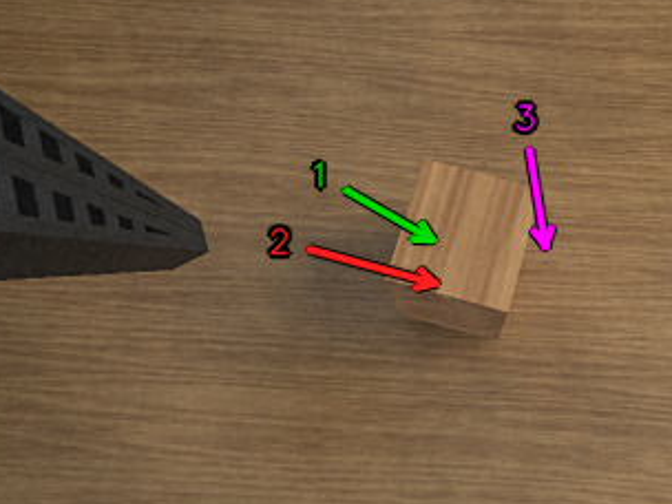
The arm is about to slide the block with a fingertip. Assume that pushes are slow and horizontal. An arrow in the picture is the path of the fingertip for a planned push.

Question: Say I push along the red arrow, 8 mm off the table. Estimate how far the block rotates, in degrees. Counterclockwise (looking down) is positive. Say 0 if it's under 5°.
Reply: 16
